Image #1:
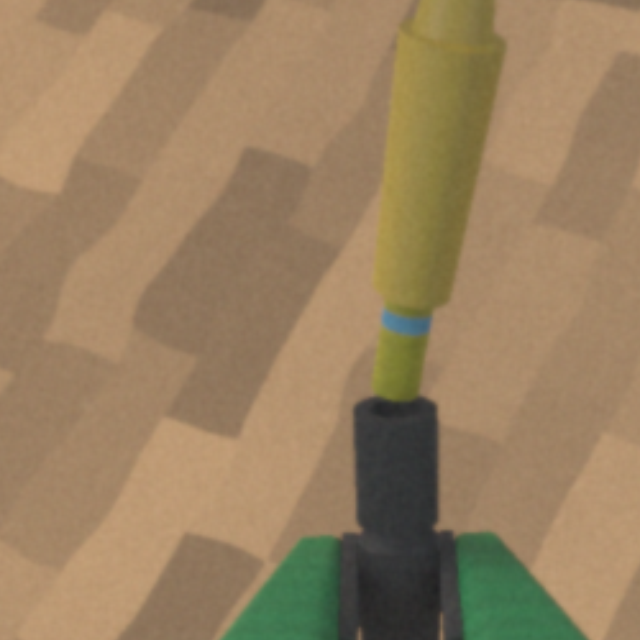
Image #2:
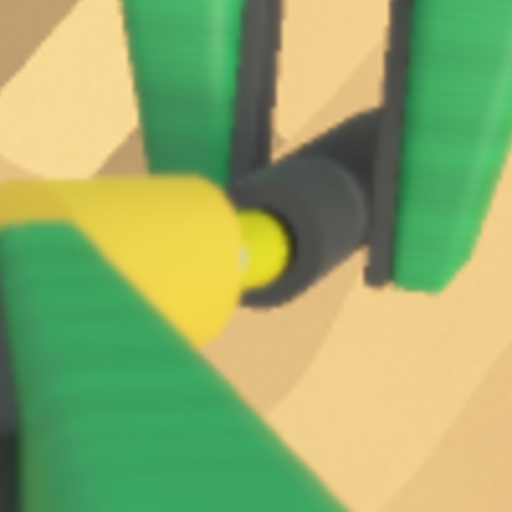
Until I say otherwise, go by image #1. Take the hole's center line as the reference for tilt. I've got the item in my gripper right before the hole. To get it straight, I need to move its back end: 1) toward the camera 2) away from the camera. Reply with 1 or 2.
2

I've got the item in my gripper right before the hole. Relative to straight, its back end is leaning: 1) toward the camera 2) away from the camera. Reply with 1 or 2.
1

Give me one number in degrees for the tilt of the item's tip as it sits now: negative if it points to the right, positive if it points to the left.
+9.8°

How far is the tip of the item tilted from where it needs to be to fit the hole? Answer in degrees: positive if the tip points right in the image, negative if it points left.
-9.8°
